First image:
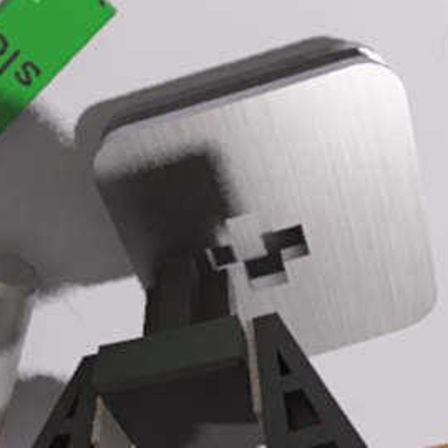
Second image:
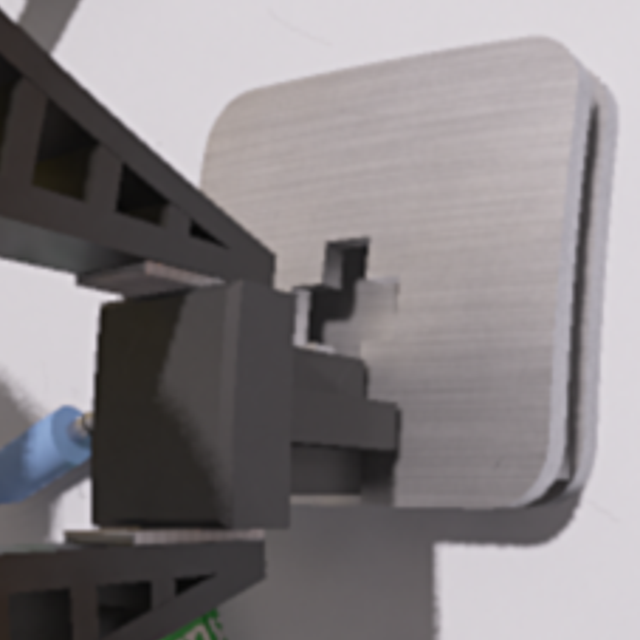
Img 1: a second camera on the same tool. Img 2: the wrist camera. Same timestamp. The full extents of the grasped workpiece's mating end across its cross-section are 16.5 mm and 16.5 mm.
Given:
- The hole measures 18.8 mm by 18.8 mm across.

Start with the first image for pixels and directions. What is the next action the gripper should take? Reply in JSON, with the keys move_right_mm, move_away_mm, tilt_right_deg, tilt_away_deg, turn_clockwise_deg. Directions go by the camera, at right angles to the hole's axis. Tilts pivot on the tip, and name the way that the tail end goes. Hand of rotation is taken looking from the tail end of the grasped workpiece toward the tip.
{"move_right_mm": 13.6, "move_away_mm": -6.5, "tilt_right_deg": 0, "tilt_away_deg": 0, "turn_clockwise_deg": 1}
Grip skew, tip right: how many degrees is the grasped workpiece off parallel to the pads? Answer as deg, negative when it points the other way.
0
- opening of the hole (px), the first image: (258, 252)
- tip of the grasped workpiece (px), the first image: (190, 288)
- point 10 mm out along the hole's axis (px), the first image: (263, 285)
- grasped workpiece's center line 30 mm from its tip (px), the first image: (190, 404)
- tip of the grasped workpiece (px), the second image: (345, 427)
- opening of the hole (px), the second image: (340, 311)
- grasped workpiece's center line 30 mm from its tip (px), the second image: (176, 410)
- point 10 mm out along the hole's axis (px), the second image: (292, 298)
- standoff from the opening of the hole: 1.5 mm
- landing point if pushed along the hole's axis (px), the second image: (352, 428)
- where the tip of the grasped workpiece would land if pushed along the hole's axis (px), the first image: (190, 283)
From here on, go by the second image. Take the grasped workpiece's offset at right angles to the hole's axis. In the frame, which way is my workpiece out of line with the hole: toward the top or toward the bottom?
bottom
